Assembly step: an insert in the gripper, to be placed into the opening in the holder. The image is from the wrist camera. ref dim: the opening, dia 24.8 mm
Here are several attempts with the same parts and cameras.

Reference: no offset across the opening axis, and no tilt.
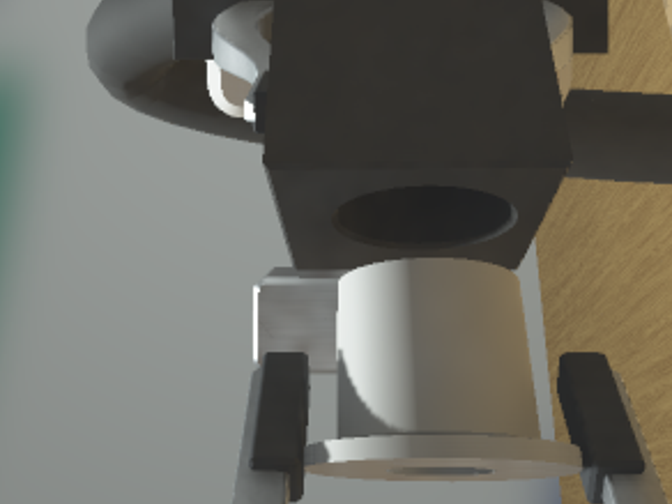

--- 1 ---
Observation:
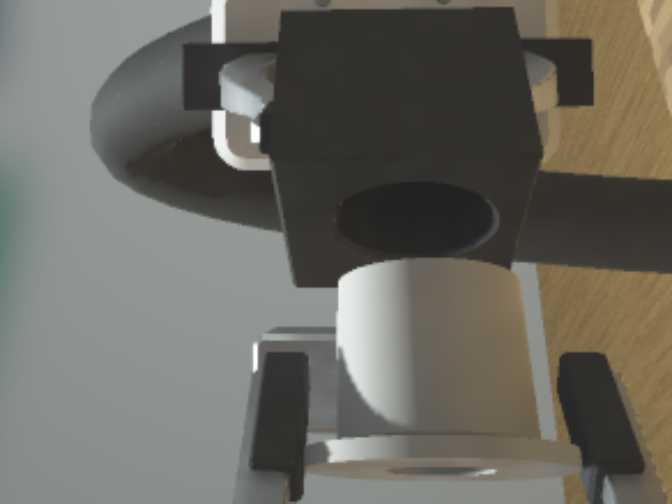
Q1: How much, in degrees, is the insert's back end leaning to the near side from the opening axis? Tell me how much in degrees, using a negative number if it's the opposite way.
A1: -7
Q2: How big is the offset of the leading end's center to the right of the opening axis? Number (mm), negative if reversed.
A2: 1.4
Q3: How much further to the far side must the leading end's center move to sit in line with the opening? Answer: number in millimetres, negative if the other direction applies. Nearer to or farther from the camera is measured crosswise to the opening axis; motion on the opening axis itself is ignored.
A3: 8.6
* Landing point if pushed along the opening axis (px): (421, 196)
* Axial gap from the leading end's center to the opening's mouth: 12.9 mm
